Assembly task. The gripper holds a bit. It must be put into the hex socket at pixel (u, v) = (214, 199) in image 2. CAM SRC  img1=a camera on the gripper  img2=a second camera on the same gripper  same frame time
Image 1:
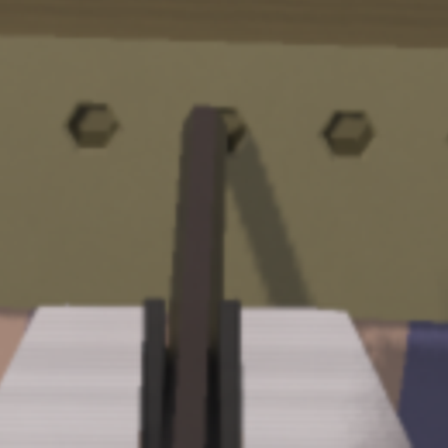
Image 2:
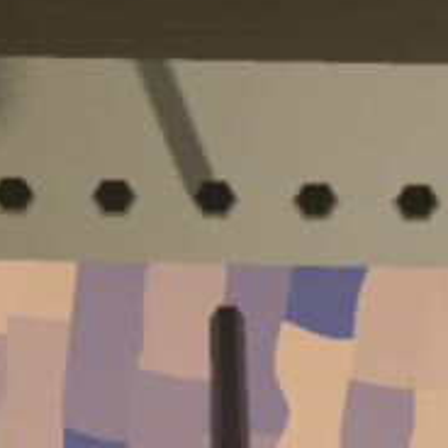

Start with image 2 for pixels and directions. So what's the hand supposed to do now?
Move the bit 1 mm left and 6 mm toward the camera. Then push it straight in.
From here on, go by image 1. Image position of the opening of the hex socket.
(220,132)
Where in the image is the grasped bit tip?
(204,123)
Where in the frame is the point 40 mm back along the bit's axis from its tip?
(192,390)
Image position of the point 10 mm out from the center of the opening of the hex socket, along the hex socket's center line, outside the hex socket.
(221,183)
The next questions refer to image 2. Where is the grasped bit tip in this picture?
(227,317)
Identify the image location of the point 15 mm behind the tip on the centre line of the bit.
(229,418)
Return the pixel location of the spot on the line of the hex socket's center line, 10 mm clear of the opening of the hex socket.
(213,253)
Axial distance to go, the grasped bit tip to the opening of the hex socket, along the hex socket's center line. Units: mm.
12 mm
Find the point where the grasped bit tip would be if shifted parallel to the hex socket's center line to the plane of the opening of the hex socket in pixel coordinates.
(227,247)
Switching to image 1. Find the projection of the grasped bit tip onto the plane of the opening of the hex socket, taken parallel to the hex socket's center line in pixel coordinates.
(204,64)
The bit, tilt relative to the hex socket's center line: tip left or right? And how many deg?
Right, 1.2°
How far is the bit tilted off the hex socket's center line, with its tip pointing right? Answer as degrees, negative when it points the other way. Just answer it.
1.2
